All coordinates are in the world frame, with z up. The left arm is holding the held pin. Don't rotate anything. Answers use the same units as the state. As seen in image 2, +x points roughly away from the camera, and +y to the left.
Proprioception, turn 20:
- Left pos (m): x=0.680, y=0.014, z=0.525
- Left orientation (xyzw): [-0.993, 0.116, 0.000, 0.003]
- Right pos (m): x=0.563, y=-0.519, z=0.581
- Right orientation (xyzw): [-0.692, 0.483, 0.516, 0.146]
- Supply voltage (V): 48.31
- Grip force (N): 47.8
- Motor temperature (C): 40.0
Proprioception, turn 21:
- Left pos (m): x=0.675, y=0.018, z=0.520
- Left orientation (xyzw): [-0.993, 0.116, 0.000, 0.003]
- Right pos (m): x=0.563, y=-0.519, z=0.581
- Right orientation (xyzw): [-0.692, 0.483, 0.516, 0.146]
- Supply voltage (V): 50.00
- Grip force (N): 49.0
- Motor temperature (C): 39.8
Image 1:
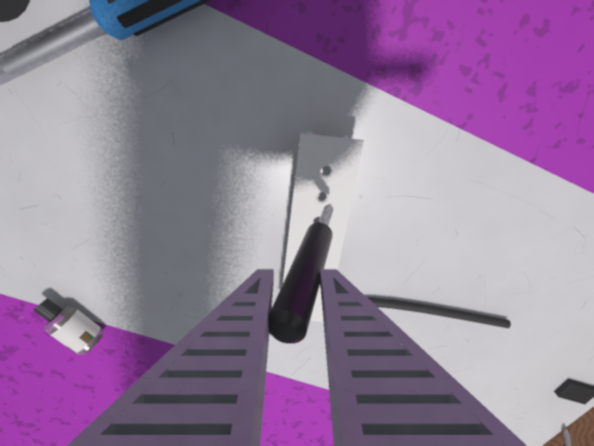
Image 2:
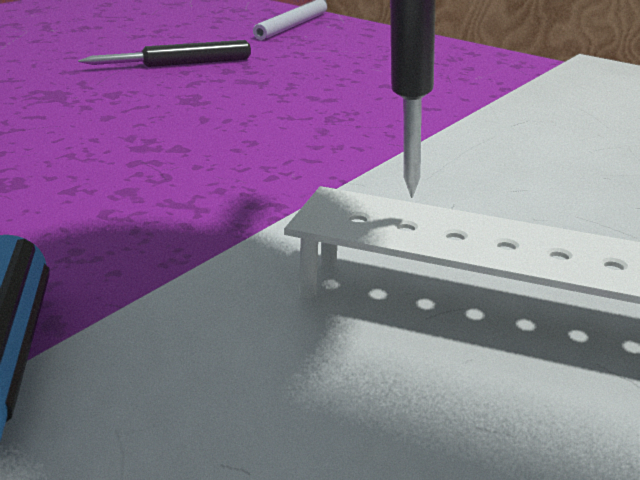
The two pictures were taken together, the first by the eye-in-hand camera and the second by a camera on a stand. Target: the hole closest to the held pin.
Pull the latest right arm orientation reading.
[-0.692, 0.483, 0.516, 0.146]
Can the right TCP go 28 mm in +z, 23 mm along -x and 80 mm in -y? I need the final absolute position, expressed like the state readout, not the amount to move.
x=0.540, y=-0.599, z=0.609
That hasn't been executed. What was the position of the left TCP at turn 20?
x=0.680, y=0.014, z=0.525
